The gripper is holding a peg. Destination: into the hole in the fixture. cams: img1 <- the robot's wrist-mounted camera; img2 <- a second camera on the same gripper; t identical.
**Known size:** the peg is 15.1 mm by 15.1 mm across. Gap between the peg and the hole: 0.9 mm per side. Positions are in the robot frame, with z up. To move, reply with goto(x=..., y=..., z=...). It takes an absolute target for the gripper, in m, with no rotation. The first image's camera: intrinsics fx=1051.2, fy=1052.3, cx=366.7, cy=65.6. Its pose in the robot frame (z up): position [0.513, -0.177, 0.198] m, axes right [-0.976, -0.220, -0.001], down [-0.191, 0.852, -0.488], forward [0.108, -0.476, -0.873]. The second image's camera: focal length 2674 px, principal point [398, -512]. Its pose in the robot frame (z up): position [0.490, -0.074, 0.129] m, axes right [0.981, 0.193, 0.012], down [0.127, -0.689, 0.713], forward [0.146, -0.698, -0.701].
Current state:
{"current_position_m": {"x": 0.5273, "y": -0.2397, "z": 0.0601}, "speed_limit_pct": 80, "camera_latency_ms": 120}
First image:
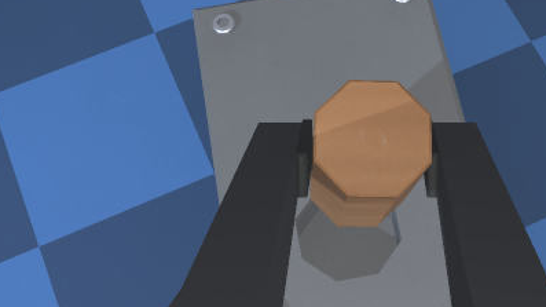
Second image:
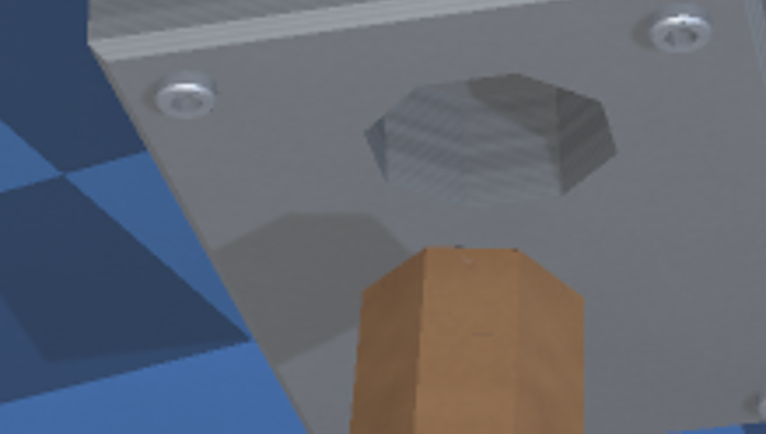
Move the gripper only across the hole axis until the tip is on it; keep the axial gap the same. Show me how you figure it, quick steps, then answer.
Now at {"x": 0.5273, "y": -0.2397, "z": 0.0601}
Move by {"x": 0.0007, "y": 0.0045, "z": 0.0000}
x: 0.5273 + 0.0007 = 0.5280
y: -0.2397 + 0.0045 = -0.2352
z: 0.0601 + 0.0000 = 0.0601
=> goto(x=0.5280, y=-0.2352, z=0.0601)
